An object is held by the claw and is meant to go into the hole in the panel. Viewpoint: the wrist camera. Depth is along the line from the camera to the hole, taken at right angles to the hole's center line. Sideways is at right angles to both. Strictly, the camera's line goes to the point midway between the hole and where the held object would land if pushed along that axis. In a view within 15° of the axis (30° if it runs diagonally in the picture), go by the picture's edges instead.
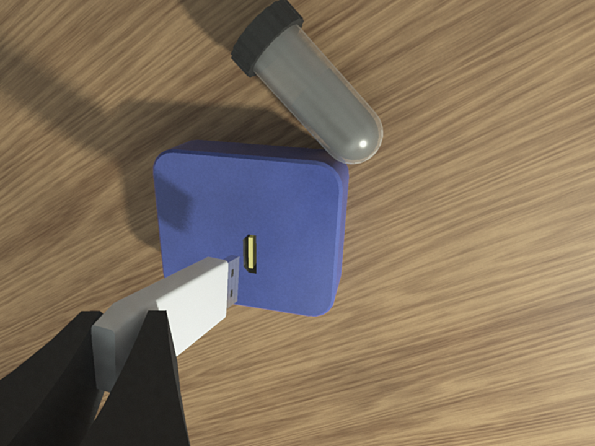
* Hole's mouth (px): (249, 254)
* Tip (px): (231, 277)
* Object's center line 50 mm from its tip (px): (105, 358)
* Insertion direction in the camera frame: [0.23, -0.35, 0.91]
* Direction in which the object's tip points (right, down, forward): [0.33, -0.18, 0.93]
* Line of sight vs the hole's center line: 32°
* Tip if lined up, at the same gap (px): (231, 277)
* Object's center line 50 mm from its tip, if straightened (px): (134, 403)
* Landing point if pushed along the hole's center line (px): (249, 254)
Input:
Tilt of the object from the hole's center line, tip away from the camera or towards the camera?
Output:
Away
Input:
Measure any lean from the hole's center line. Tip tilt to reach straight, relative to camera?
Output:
4° toward the camera.
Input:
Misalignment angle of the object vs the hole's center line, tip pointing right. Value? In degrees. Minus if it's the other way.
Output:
11
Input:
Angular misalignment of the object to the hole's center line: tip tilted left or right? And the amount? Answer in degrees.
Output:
Right, 11°
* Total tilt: 12°
